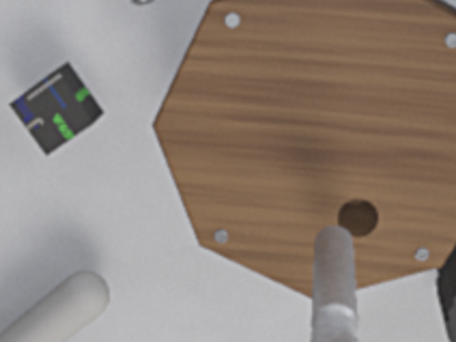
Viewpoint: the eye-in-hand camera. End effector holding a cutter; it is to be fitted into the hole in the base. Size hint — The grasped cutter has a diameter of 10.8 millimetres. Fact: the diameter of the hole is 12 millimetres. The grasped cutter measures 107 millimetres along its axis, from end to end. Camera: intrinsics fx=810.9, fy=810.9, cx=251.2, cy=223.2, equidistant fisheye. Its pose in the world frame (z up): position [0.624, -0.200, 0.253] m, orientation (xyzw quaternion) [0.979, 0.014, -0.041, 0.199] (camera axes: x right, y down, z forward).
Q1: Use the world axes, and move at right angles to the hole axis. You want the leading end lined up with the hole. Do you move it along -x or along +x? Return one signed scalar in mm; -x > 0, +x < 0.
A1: -7

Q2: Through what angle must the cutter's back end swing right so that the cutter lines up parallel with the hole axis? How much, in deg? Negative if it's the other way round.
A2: 0.0

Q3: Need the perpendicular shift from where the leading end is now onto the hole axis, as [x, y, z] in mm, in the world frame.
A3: [6.8, 4.8, 0.0]

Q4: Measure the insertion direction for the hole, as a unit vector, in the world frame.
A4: [0.00, 0.00, -1.00]

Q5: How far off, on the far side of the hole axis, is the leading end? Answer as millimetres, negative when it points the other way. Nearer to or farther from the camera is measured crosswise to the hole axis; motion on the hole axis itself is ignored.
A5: 4

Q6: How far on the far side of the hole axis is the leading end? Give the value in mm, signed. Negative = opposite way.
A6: 4

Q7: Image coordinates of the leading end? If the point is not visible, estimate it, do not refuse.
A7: (333, 241)

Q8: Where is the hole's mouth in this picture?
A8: (358, 218)

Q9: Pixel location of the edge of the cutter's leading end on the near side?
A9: (332, 227)

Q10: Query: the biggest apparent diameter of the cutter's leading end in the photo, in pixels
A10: 31 px

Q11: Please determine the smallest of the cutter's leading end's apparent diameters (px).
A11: 28 px

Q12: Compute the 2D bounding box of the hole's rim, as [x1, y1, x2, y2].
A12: [337, 198, 378, 237]

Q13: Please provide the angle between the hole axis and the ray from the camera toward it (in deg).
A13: 22.6°

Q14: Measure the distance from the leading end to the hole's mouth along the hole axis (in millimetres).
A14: 7 mm

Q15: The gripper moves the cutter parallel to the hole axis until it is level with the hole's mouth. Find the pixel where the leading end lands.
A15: (333, 232)

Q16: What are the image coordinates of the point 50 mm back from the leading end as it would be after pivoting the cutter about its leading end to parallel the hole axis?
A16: (334, 332)
